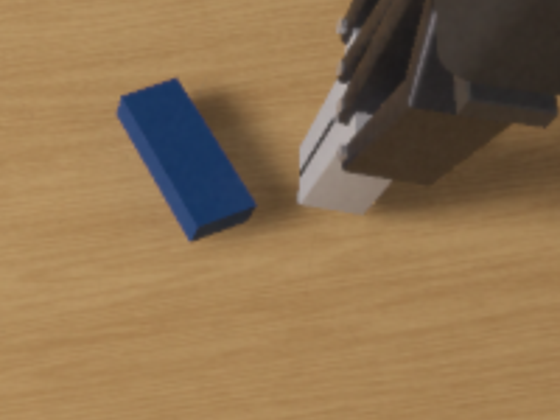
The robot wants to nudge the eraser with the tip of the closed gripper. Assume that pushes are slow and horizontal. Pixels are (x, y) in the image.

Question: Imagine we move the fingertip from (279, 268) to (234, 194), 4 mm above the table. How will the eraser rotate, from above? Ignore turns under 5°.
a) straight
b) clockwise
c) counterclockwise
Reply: c
